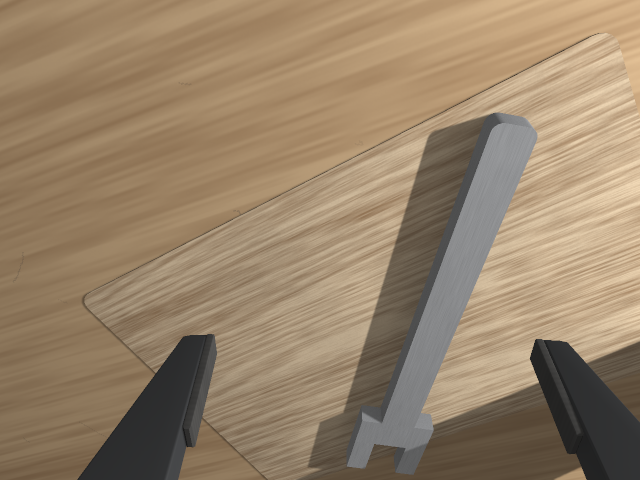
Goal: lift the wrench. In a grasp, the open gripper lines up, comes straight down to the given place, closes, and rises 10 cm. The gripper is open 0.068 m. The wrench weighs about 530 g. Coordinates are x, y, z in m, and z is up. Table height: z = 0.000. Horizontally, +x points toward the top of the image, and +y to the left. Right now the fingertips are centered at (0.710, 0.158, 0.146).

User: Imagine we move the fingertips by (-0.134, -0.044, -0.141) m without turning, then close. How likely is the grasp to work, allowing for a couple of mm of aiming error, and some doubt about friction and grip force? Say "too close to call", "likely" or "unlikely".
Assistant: likely

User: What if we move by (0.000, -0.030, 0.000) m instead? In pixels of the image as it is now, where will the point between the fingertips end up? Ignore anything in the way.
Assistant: (511, 347)

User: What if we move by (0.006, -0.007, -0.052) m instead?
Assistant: (389, 200)
